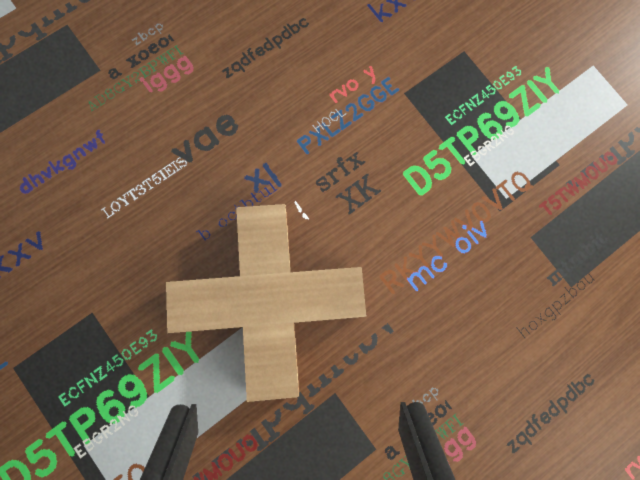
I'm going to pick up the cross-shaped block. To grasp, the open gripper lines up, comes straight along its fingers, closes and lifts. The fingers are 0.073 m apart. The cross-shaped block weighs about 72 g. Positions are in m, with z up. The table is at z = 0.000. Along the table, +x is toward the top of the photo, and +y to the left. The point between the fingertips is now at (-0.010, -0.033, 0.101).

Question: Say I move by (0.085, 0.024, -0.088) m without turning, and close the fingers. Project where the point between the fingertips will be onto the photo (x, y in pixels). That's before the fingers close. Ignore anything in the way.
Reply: (260, 229)

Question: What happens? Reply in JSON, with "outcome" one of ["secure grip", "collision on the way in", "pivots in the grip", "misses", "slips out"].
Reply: {"outcome": "secure grip"}
